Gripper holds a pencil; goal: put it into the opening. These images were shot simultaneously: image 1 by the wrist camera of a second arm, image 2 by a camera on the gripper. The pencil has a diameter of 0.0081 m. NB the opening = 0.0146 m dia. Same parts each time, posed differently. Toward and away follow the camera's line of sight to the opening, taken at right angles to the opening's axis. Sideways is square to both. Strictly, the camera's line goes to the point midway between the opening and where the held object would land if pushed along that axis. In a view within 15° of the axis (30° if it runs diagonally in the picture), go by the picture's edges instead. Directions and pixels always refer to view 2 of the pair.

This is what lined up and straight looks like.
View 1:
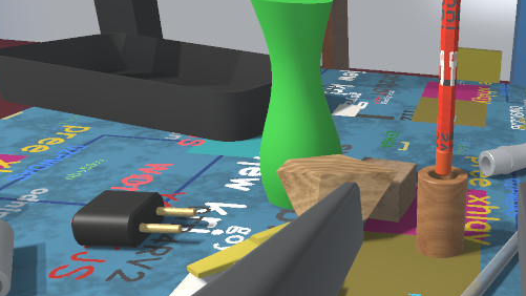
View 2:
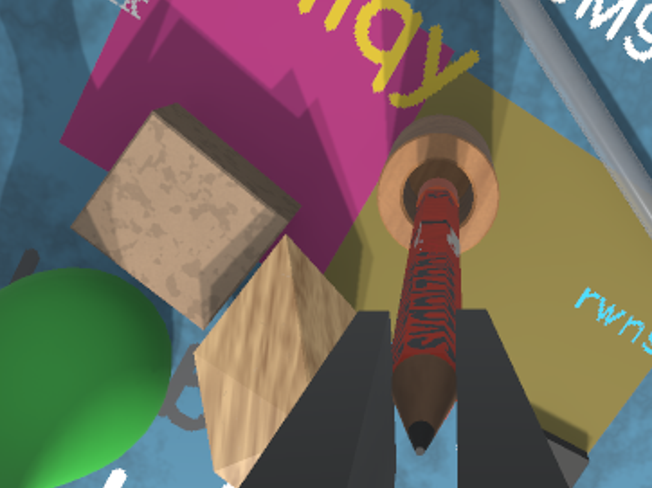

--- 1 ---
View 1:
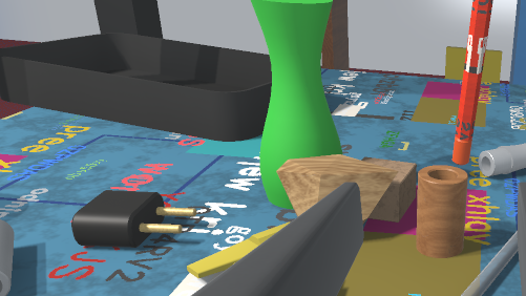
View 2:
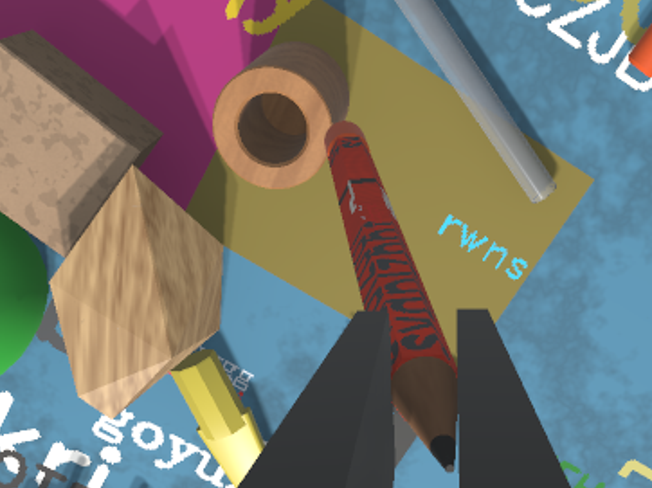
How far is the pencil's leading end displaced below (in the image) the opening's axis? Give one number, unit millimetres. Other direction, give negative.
0
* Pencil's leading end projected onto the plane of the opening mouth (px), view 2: [349, 129]

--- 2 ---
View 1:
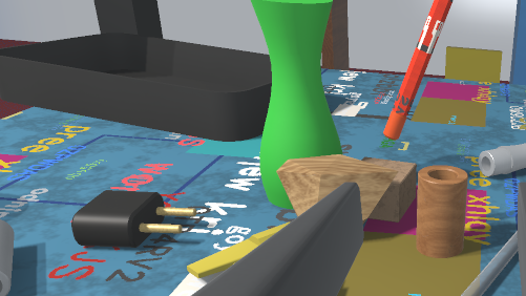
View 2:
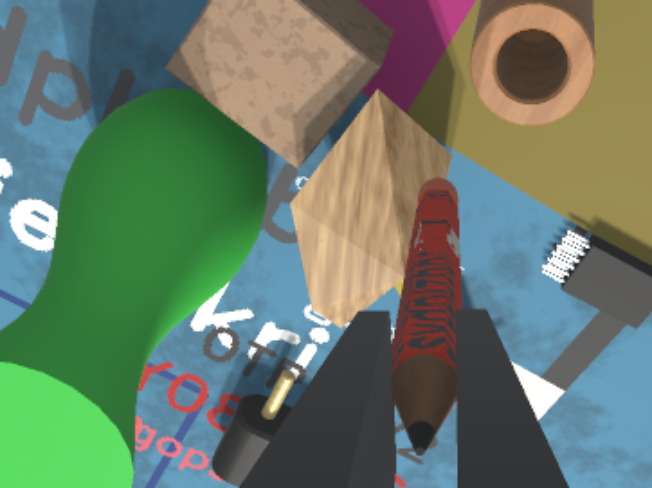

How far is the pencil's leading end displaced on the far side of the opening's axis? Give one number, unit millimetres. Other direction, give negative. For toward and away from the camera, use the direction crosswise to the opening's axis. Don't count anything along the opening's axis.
23
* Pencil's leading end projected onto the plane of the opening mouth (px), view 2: [445, 161]

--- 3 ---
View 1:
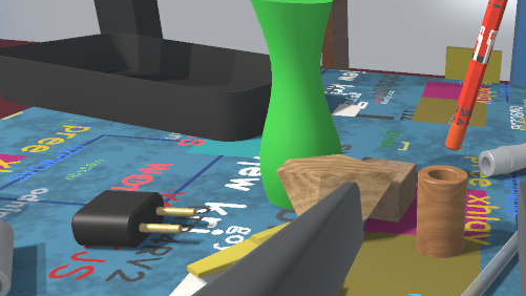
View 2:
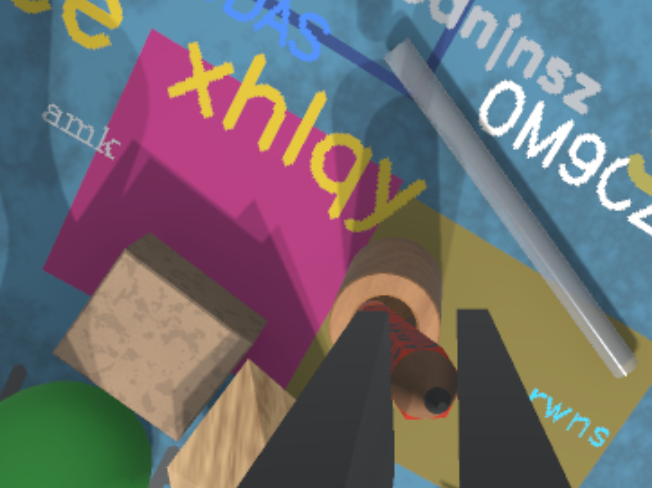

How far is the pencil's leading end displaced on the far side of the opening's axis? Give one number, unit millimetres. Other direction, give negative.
-5
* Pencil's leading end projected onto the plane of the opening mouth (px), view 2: [377, 305]

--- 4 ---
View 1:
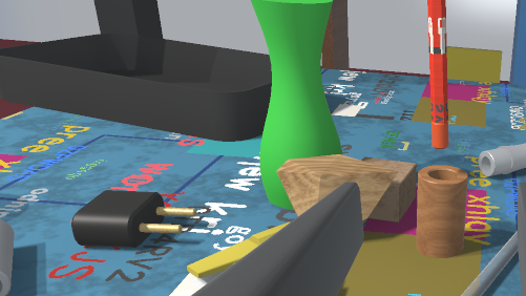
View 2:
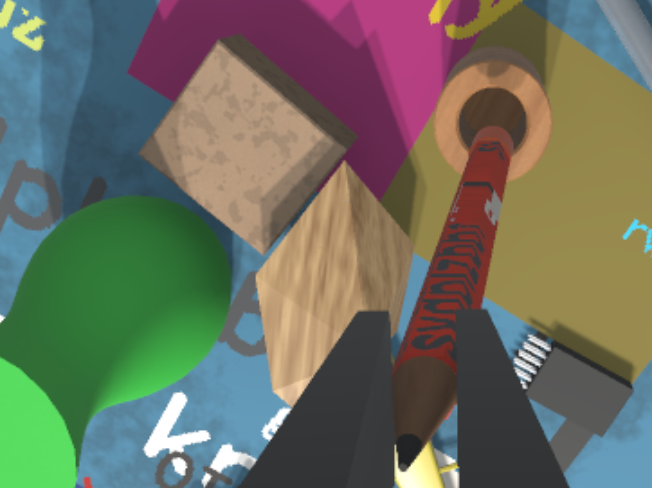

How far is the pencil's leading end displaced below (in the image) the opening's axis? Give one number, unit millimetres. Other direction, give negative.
2
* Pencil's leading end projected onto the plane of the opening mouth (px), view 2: [493, 134]

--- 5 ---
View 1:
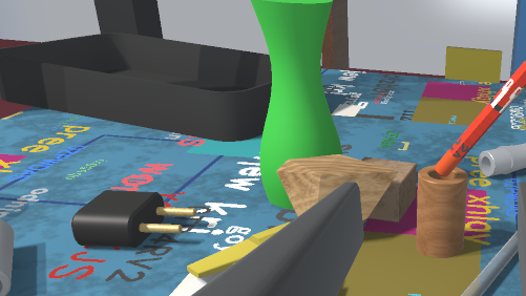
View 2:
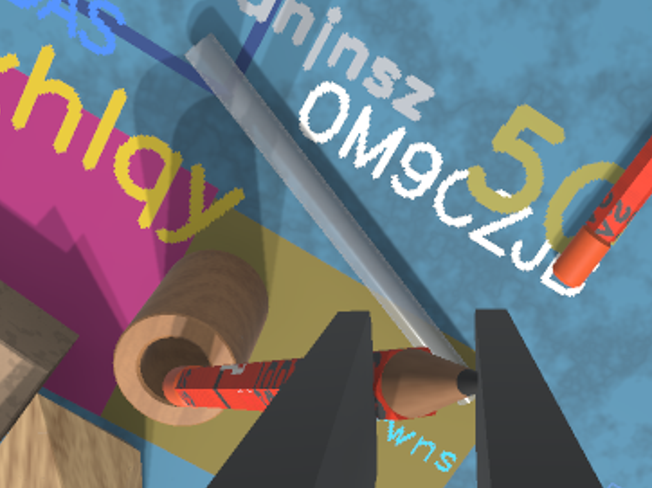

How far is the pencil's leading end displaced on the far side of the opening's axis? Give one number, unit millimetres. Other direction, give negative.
1
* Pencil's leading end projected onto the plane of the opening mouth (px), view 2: [184, 382]
